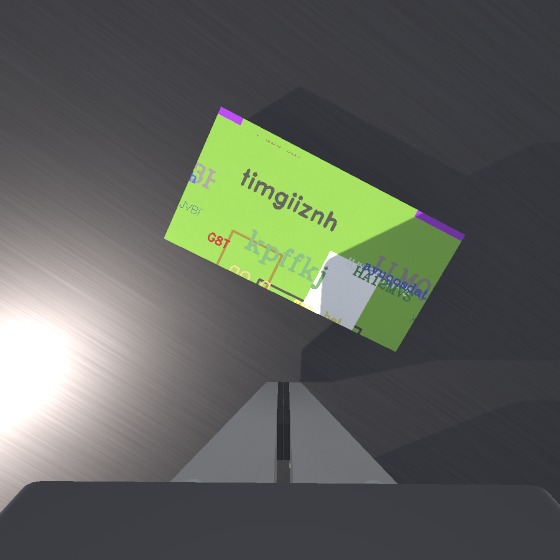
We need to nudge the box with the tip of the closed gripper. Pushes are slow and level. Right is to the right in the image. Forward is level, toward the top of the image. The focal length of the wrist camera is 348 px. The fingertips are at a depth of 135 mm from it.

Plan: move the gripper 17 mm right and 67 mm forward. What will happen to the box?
It slides, and turns counterclockwise by about 30° (seen from above).
